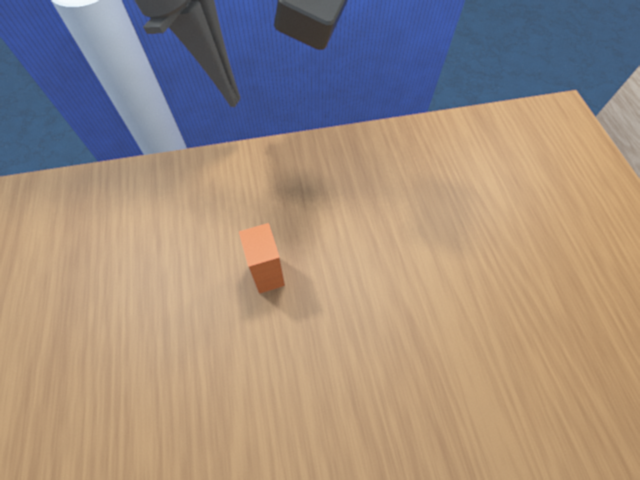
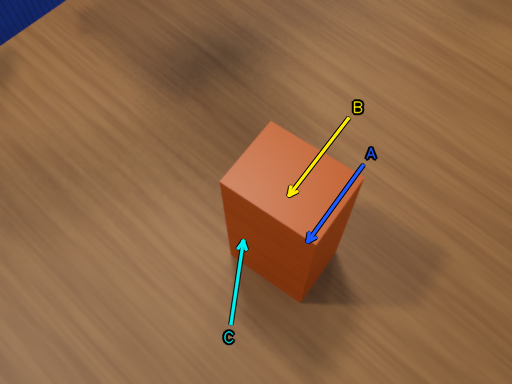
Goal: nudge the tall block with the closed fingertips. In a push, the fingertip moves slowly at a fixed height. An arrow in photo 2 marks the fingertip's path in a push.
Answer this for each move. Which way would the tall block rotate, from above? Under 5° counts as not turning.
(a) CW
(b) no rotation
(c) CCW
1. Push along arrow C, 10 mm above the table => a
